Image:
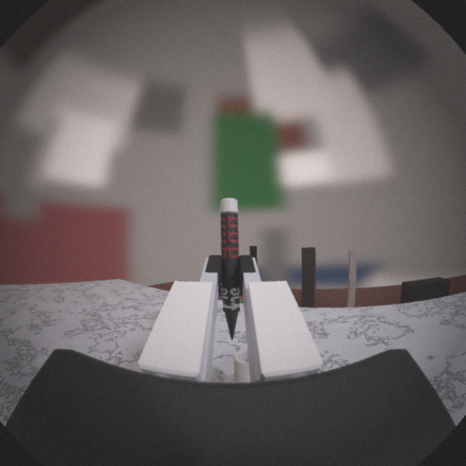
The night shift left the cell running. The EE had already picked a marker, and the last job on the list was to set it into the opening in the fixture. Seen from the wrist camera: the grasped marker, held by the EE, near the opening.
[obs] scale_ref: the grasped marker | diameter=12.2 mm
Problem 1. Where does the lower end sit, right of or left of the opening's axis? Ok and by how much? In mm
11.2 mm left
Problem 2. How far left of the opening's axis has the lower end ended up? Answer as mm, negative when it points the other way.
11.2
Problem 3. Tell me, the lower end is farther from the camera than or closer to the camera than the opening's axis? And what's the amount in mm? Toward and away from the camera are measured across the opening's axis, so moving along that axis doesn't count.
7.8 mm farther
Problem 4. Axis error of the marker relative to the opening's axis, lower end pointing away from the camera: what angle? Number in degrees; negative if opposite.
0
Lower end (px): (232, 339)
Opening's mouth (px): (247, 356)
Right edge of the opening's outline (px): (257, 355)
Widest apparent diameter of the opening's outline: 20 px
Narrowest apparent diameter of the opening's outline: 10 px
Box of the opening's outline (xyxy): [237, 351, 257, 361]
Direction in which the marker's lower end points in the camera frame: [0.02, 1.00, -0.08]
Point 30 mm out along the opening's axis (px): (247, 319)
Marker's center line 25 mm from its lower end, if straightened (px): (231, 309)
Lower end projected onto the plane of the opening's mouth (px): (232, 351)
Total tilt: 0°
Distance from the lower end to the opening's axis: 13.6 mm
